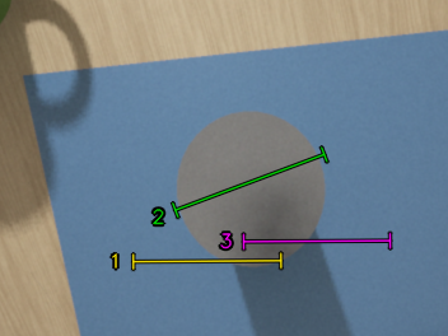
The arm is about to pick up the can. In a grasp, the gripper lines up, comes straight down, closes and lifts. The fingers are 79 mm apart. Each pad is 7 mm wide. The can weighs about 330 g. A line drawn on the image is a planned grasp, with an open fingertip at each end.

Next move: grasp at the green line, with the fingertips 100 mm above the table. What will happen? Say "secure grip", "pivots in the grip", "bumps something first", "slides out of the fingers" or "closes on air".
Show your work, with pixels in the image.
Open fingertips: (175, 210) and (324, 154)
Way in: clear.
The fingers overlap it by 22 mm from their tips.
Width at the pads: 65 mm
Once gripped, the pads press on it about 10° from head-on.
Weight: about 330 g
Center of mass: (257, 201), 7 mm horizontally from the middle of where it's gripped
The pads can hold that.
Answer: secure grip
